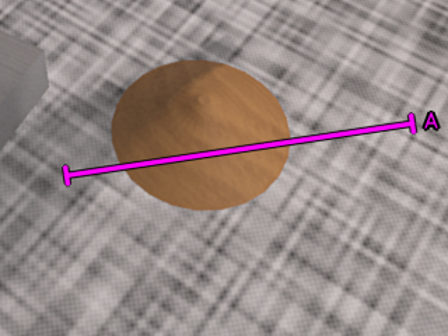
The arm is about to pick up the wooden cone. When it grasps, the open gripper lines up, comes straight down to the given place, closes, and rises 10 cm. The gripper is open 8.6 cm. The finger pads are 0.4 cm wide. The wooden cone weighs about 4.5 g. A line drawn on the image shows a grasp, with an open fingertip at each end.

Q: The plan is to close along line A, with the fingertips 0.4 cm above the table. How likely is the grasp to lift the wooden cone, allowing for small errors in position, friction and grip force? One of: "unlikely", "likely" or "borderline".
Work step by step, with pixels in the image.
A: Open fingertips: (66, 175) and (412, 123)
Way in: clear.
The fingers overlap it by 0.6 cm from their tips.
They meet a corner or a slope.
That's too steep for friction to hold.
Answer: unlikely
